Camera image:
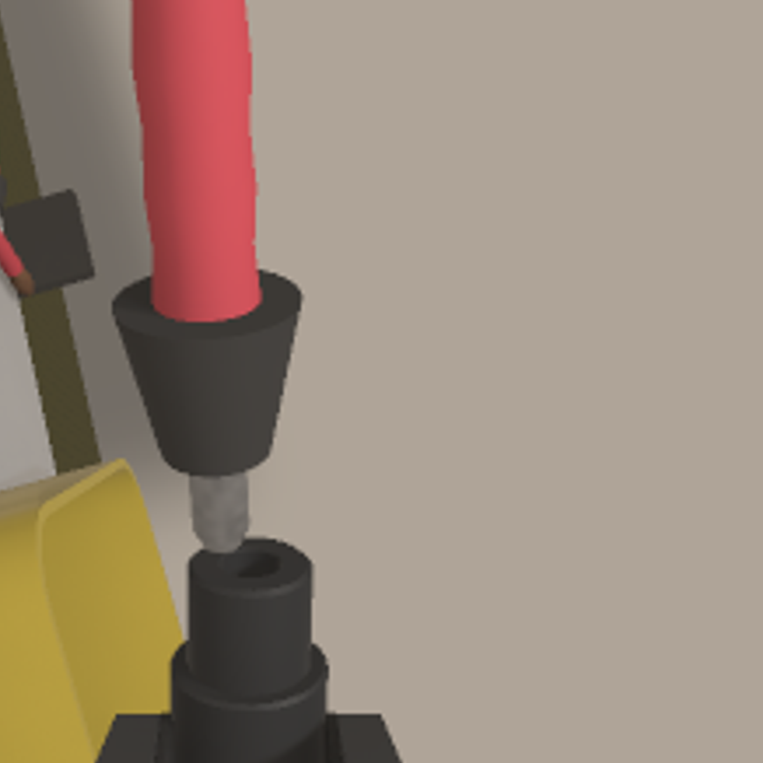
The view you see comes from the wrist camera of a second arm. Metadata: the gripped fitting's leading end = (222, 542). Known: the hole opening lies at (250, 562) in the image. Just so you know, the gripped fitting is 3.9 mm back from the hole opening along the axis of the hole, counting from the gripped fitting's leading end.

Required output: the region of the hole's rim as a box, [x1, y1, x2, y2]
[219, 548, 280, 576]

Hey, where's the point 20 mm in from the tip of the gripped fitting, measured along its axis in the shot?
(206, 286)

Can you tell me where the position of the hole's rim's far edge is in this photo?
(249, 548)

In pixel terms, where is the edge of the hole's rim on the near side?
(250, 576)

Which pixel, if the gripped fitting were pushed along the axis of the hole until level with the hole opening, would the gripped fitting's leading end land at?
(222, 589)

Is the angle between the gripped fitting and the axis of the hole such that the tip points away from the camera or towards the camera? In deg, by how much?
8° away

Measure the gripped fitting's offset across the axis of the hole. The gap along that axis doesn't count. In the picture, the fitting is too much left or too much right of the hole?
Too much left

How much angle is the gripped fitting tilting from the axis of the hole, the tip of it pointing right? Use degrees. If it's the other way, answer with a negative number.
3

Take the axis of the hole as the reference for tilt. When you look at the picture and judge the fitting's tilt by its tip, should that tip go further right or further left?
The tip should go further left.

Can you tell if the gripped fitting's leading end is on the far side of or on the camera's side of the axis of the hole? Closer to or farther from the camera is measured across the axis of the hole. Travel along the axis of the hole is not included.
camera's side

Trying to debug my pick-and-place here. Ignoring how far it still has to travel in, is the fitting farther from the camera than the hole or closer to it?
Closer
